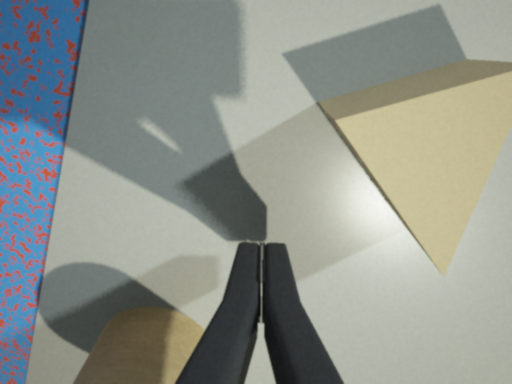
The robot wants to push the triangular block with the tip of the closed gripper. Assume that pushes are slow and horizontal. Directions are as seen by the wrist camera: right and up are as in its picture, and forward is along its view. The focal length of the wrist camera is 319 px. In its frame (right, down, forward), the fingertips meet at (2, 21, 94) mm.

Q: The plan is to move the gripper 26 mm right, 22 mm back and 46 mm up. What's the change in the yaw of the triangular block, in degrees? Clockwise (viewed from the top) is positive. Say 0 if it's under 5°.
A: 46

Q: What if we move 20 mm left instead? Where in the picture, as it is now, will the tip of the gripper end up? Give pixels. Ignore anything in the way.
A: (193, 262)
